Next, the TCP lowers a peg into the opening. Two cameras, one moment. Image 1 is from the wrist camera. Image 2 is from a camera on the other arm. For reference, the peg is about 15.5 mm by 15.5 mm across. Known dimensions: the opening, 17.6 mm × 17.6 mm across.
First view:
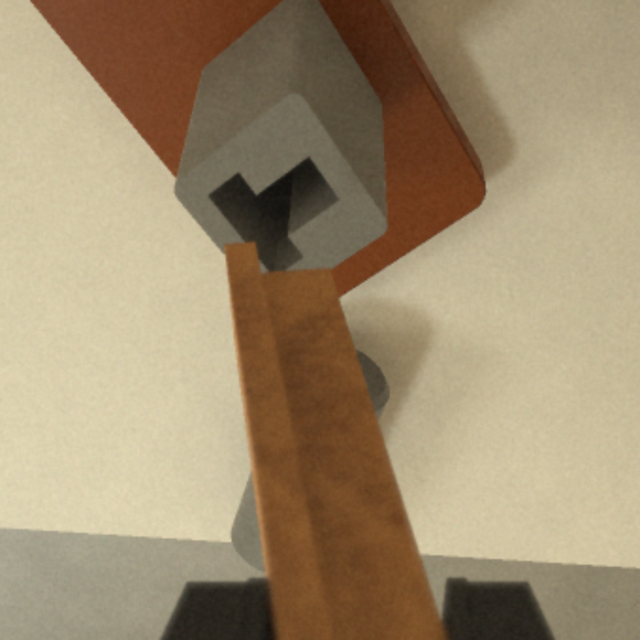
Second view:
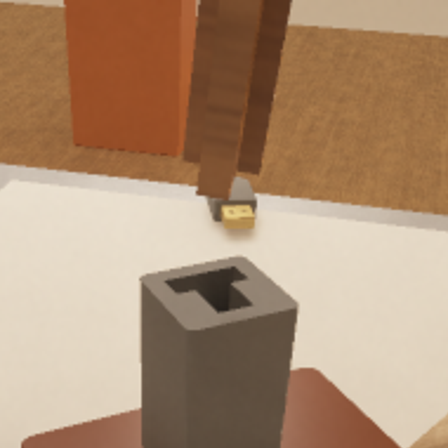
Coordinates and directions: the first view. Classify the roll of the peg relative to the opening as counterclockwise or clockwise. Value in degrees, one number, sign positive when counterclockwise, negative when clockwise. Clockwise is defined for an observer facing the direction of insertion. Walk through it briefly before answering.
Across its tip, its midline runs from [229, 295] to [330, 288]
Matched to the opening, that would run from [241, 322] to [320, 260]
So it's rolled about 35° clockwise
Answer: -35
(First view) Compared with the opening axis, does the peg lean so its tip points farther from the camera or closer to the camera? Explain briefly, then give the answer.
Tip at [280, 292]
50 mm back along its center line: [320, 477]
If it were straight, that would be at [261, 515]
The difference has a component of 40.2 px closer to the camera
At about 6.39 px/mm, that's 40.2 / 6.39 = 6.3 mm
Its back end leans asin(6.3 / 50) = 7° that way, so its tip points farther from the camera
Answer: Farther
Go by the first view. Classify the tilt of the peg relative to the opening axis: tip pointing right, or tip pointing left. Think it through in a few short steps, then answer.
Tip at [280, 292]
50 mm back along its center line: [320, 477]
If it were straight, that would be at [261, 515]
The difference has a component of 55.1 px right
At about 8.41 px/mm, that's 55.1 / 8.41 = 6.6 mm
Its back end leans asin(6.6 / 50) = 8° that way, so its tip points left
Answer: Left
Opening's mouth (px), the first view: [282, 209]
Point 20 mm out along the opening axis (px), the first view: [276, 272]
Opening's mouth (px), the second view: [217, 290]
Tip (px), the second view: [218, 176]
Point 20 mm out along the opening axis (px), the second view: [222, 196]
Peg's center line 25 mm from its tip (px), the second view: [238, 37]
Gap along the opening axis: 23.9 mm
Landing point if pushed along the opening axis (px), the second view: [212, 291]
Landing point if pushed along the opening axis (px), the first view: [286, 215]
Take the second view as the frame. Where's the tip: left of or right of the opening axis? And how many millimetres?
Left, 1.1 mm
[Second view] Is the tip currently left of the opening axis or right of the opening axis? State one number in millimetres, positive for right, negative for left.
-1.1
